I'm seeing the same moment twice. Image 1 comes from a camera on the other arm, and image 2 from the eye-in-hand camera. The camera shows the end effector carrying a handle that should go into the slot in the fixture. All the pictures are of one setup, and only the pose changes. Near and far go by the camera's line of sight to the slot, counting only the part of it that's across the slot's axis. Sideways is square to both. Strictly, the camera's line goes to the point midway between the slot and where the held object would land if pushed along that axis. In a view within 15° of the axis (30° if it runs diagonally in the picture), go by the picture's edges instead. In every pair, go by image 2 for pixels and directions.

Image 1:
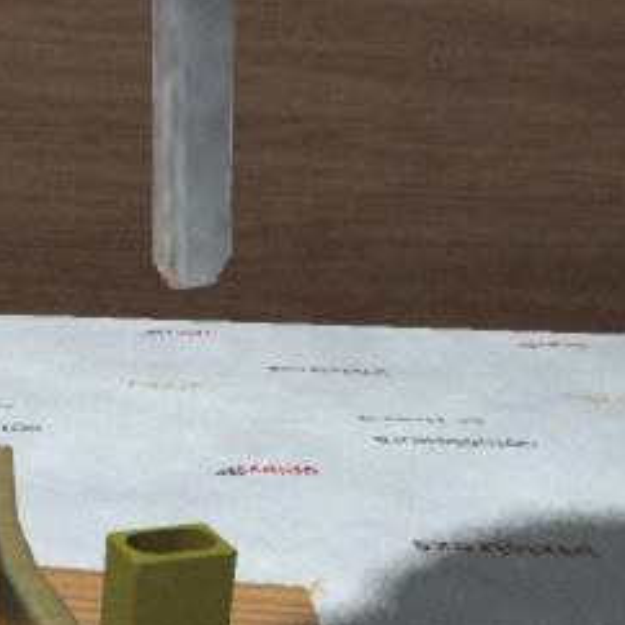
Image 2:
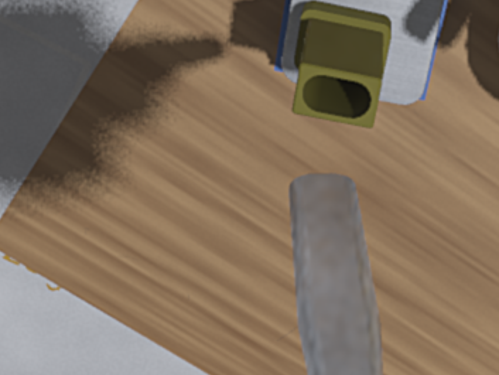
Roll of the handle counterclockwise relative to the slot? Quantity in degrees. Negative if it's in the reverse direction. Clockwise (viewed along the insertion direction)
+10.3
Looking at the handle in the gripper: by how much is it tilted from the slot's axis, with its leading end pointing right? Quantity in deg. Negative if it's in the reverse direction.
-5.8
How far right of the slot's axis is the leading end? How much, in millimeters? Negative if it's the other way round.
-1
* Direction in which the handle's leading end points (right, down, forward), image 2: [-0.11, -0.52, 0.85]
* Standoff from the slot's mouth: 43 mm

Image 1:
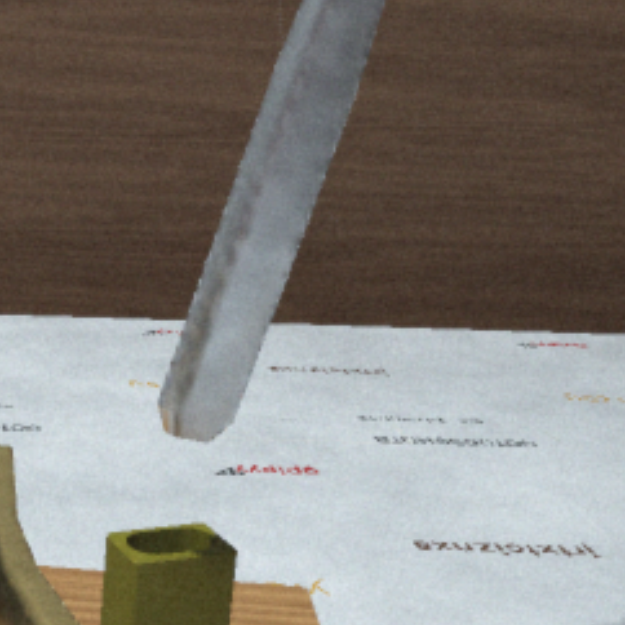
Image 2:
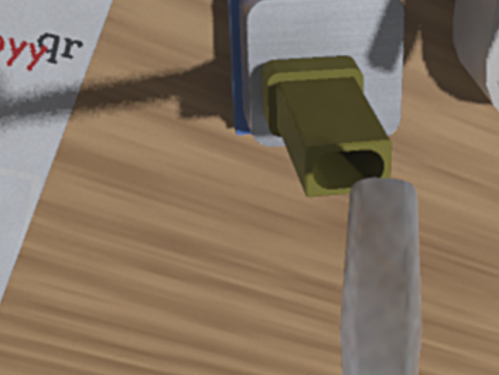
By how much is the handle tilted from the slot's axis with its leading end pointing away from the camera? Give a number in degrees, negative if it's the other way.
+9.2
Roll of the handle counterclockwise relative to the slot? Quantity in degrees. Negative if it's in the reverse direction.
0.0
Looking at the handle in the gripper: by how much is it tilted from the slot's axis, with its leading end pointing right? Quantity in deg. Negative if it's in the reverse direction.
+11.2
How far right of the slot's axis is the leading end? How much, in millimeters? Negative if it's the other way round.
+5
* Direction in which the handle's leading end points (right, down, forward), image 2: [-0.01, -0.51, 0.86]
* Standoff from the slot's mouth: 21 mm

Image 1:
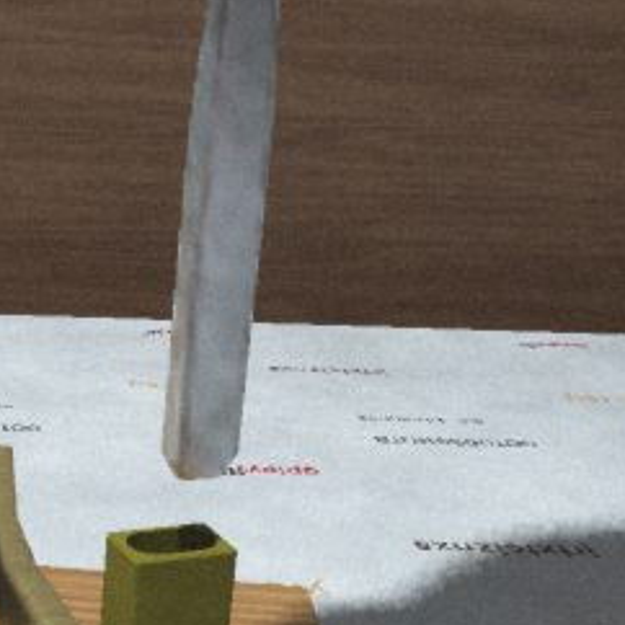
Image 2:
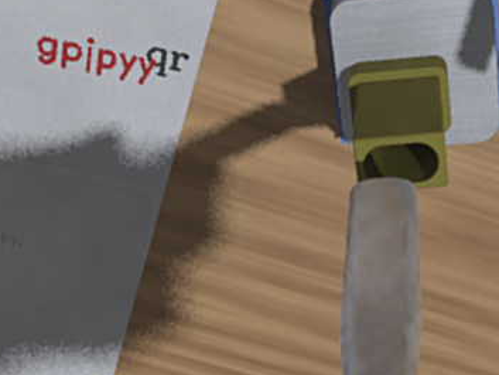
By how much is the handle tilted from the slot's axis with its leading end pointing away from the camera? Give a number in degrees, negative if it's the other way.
0.0
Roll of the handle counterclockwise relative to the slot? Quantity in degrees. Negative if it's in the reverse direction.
-1.7
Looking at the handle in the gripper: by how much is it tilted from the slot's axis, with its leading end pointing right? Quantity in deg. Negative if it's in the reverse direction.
0.0
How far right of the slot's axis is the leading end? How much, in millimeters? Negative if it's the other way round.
-4
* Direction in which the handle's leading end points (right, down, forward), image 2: [-0.01, -0.51, 0.86]
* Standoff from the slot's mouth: 12 mm

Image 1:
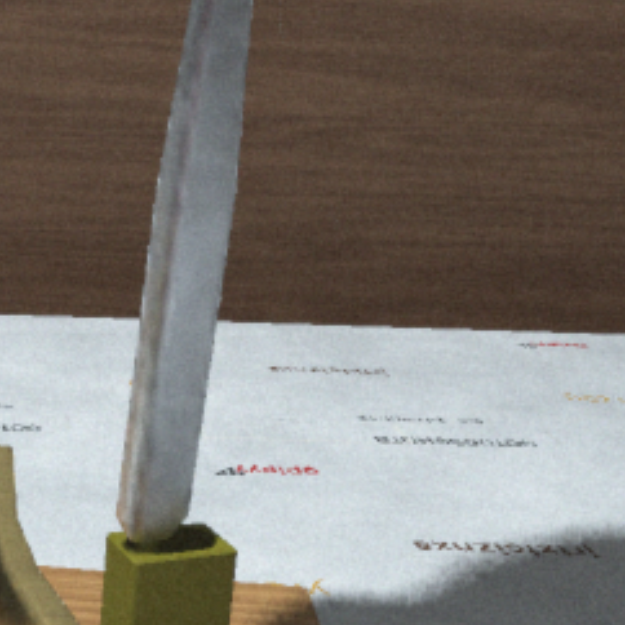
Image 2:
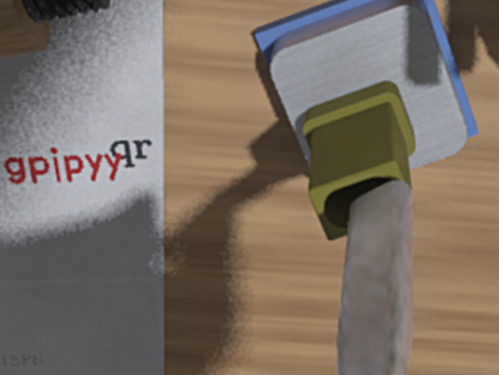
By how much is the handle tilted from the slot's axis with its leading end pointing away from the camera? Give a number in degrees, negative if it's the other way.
+0.5
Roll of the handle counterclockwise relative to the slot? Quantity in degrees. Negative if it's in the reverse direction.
+9.1
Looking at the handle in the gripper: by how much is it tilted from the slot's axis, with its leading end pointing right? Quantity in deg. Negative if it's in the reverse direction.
+2.5
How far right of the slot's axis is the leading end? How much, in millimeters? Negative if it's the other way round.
+4
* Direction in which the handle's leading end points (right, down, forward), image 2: [0.00, -0.49, 0.87]
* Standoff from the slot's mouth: 2 mm

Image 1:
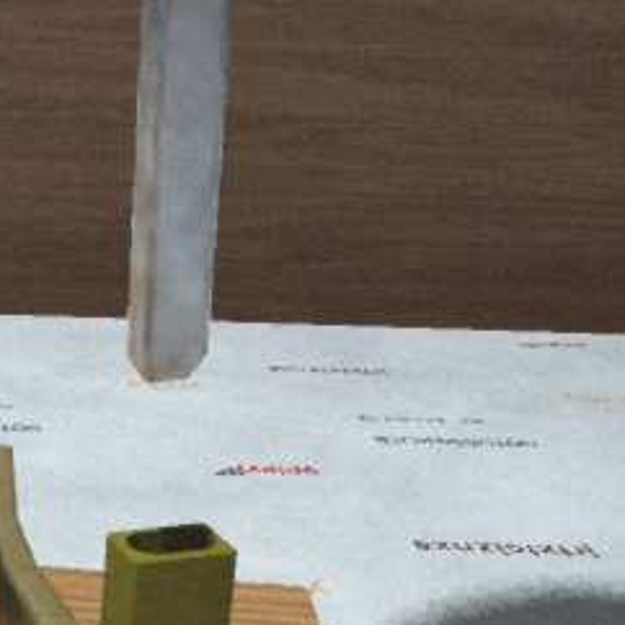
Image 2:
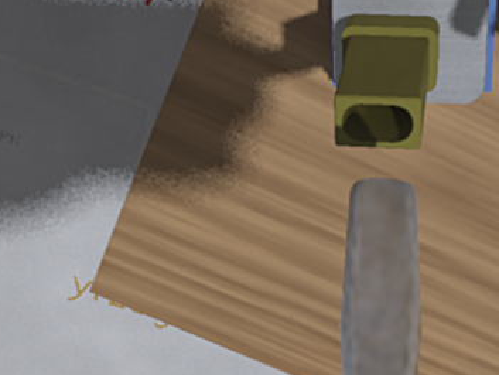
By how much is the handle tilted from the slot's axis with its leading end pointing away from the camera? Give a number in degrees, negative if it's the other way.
+4.7
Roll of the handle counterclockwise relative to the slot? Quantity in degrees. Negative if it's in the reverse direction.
-3.2
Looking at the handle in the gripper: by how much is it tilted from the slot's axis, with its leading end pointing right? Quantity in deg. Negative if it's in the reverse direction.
-3.2
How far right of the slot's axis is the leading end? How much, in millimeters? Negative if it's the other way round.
+4
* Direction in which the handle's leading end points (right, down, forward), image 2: [-0.01, -0.51, 0.86]
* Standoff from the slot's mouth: 29 mm

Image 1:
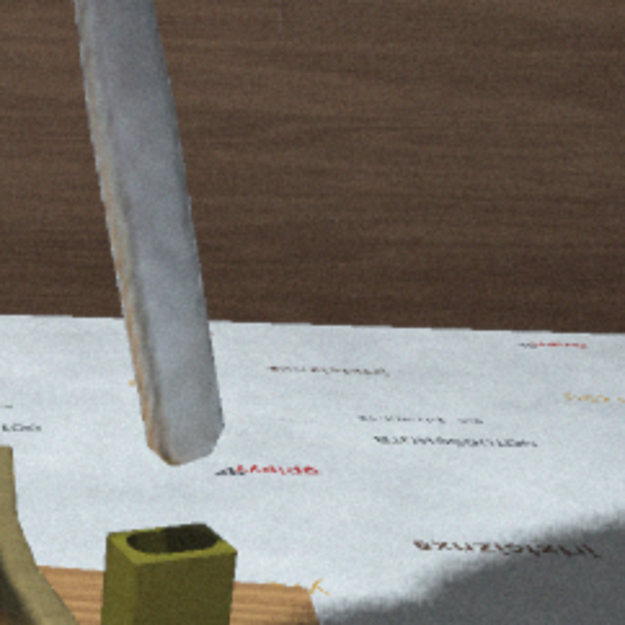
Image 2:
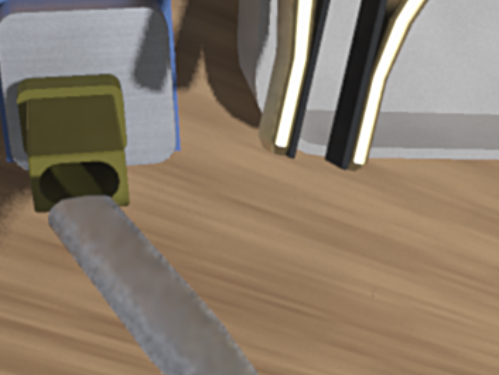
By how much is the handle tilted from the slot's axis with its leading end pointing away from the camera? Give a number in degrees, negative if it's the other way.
-0.5
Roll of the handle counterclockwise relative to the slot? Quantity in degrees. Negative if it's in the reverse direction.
0.0
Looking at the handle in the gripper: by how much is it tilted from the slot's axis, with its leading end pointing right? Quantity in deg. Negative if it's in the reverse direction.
-14.9
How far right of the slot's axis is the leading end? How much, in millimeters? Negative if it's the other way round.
-1
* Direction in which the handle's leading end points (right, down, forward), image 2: [-0.49, -0.45, 0.74]
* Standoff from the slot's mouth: 15 mm
